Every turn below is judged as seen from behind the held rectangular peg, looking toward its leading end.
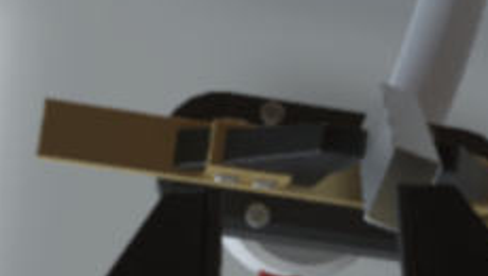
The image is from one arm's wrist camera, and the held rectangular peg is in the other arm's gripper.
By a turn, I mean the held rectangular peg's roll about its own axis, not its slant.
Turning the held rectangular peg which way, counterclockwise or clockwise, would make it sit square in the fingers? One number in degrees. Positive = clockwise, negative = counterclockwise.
11

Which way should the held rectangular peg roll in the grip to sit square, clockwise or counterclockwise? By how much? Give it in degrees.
clockwise, 11 deg
